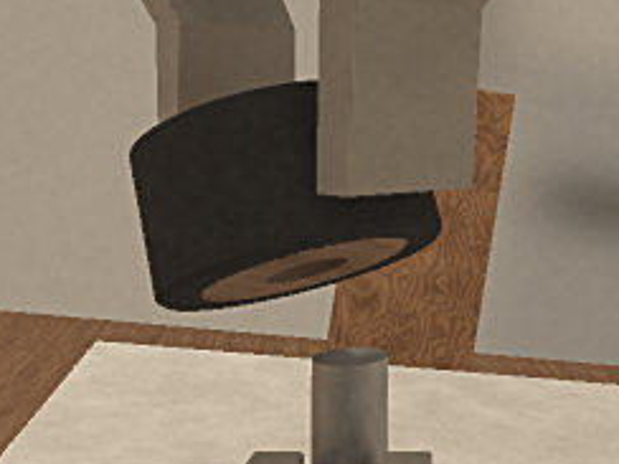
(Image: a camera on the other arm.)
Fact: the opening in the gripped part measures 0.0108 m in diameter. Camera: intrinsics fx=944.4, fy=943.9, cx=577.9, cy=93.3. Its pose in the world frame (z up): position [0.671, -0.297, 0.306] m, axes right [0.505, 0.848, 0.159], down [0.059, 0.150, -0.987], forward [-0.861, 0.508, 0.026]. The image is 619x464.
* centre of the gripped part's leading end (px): [307, 270]
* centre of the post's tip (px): [350, 356]
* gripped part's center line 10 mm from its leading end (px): [291, 198]
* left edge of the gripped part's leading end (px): [157, 309]
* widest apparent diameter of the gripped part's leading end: 297 px
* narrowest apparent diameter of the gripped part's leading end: 48 px
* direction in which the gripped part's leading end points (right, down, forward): [0.29, 0.92, -0.26]
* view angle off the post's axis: 76°
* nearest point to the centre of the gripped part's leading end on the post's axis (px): [350, 282]
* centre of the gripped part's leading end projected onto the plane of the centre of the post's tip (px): [306, 338]
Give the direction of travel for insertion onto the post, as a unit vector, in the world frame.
[0.08, 0.14, -0.99]
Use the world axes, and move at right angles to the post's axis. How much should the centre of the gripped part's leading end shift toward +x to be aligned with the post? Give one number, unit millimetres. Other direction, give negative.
12
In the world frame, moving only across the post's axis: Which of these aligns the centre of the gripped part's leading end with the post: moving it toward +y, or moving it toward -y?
+y
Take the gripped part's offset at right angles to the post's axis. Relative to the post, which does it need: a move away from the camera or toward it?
toward
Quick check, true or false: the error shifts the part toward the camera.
False
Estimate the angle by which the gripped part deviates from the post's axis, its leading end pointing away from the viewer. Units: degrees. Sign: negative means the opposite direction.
-19
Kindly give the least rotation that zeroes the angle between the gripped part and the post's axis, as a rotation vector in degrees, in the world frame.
[-8, 21, 2]
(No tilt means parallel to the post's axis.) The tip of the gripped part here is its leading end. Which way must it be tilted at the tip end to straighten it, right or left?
left
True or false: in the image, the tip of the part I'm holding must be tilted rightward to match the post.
False
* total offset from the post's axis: 12 mm
